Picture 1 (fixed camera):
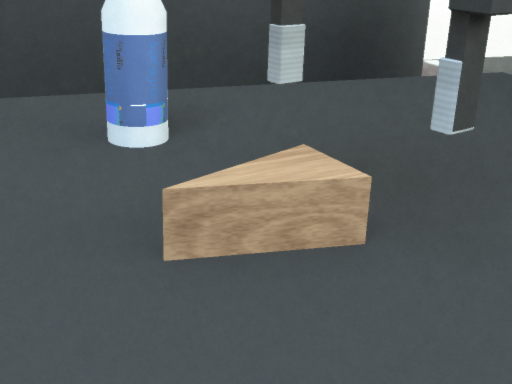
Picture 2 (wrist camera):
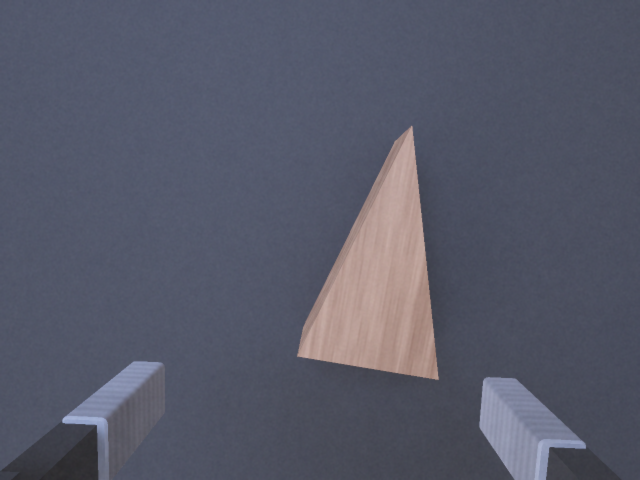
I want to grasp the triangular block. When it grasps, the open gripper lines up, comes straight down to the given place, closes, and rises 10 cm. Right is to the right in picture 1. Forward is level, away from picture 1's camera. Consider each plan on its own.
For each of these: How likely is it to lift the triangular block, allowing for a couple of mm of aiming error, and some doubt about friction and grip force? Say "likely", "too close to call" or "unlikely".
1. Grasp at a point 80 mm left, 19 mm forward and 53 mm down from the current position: unlikely
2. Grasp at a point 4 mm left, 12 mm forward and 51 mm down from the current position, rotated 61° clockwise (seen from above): too close to call
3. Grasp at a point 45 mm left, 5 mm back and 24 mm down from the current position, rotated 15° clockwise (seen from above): unlikely
